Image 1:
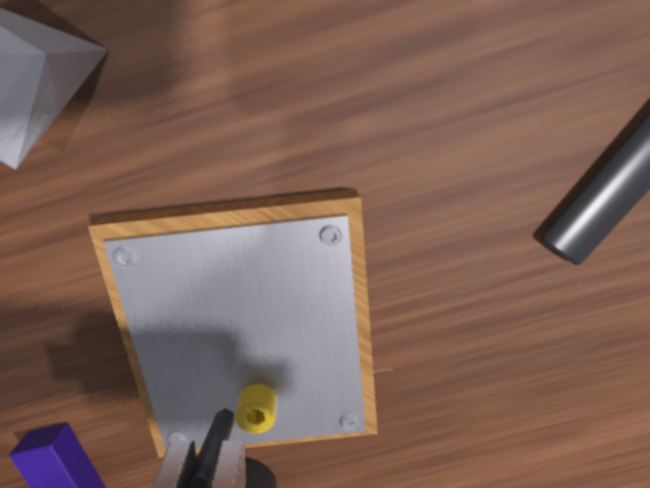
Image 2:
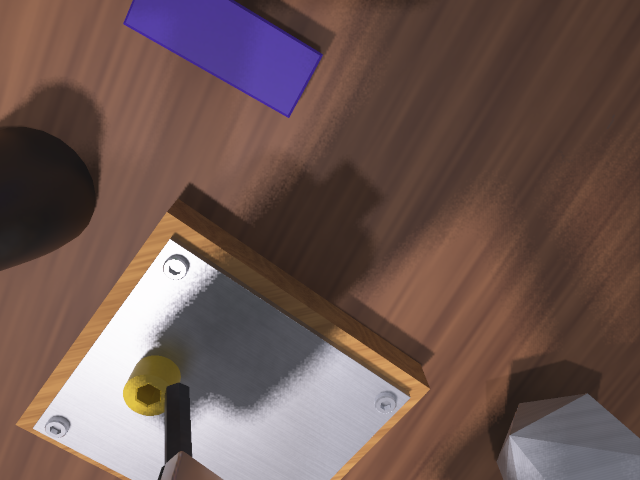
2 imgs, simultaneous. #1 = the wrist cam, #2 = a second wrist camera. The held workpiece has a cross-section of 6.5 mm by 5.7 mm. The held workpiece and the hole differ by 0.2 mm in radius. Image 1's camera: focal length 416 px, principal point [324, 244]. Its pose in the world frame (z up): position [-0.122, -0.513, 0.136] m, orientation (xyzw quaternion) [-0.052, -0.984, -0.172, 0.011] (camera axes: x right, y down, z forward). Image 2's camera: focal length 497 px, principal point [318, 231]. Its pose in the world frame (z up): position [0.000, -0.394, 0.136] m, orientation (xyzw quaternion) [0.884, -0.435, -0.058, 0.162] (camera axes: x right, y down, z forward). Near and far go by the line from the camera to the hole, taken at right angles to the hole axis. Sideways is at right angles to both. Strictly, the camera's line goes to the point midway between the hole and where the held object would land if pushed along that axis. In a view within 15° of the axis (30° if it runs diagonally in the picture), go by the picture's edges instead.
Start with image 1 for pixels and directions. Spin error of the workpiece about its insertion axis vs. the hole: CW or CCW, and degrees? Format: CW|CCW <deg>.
CW 8
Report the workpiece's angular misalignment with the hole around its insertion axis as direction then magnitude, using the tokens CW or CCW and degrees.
CW 8
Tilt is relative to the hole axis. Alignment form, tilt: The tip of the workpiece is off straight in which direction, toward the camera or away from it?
The tip is off straight by 19° away from the camera.
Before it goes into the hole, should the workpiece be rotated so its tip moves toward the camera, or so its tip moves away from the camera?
It should be rotated so its tip moves toward the camera.
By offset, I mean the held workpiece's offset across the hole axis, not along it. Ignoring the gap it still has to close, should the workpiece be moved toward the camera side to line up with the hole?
No
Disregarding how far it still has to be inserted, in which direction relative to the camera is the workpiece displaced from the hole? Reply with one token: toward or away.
toward
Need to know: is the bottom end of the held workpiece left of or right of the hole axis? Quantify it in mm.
9.5 mm left
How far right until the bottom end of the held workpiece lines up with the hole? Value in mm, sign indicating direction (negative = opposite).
9.5
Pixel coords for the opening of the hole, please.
[255, 417]
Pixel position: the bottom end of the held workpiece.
[225, 417]
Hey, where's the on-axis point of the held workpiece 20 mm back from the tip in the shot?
[213, 448]
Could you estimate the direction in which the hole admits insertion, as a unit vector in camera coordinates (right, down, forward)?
[-0.04, -0.34, 0.94]
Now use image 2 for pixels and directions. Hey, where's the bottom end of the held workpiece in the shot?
[176, 389]
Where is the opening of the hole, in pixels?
[148, 395]
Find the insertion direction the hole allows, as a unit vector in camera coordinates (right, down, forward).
[-0.04, -0.34, 0.94]
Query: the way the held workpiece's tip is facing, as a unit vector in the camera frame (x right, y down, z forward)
[-0.24, -0.55, 0.80]
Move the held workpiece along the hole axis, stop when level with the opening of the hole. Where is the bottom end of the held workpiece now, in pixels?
[179, 382]
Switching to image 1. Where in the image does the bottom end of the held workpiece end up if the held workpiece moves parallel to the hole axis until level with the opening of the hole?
[227, 410]
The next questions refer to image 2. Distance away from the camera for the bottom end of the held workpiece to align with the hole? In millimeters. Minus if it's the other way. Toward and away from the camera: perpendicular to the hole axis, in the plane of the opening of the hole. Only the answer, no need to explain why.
7.3
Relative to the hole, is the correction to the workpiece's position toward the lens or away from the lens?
Away from the lens
